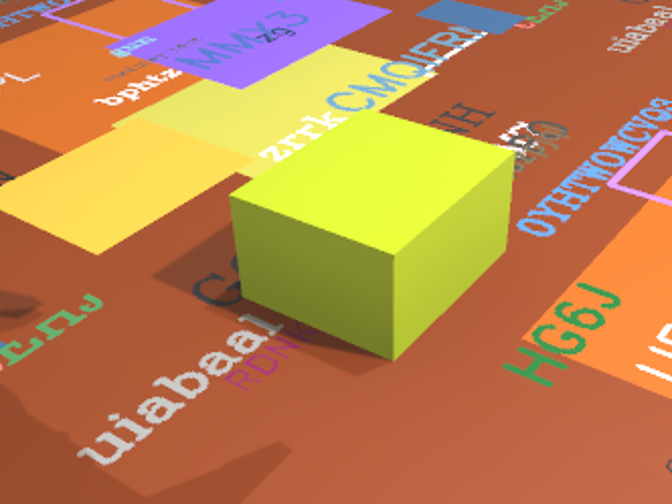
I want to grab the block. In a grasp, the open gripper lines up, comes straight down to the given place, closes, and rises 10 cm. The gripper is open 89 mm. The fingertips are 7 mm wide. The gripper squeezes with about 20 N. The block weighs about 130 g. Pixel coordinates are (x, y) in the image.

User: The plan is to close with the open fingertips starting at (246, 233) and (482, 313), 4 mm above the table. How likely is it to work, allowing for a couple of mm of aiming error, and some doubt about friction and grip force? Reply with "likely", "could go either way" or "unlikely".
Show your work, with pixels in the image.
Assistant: Way in: clear.
The fingers overlap it by 33 mm from their tips.
Width at the pads: 57 mm
Once gripped, the pads press on it head-on.
Weight: about 130 g
Center of mass: (377, 224), 7 mm horizontally from the middle of where it's gripped
The pads can hold that.
Answer: likely
